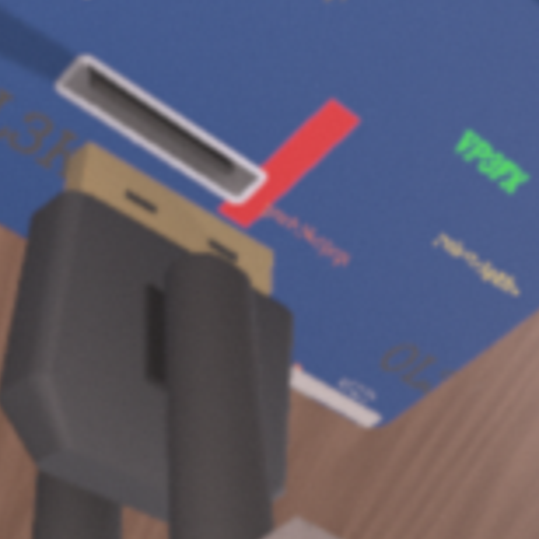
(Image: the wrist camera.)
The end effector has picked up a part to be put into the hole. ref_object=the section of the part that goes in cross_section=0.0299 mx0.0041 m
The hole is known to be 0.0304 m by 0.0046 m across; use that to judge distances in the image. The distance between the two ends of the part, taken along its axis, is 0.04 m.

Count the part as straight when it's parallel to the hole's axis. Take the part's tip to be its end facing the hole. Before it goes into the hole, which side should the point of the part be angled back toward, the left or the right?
It should be angled back toward the left.
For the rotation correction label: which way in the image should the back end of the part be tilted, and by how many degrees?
Right, 13.2°
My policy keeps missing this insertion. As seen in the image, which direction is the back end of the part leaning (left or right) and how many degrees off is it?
Left, 13.2 degrees
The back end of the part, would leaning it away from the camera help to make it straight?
No
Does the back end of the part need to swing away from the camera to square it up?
No
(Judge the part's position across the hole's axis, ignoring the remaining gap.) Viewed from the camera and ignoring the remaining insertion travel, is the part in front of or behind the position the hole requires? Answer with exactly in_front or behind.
behind
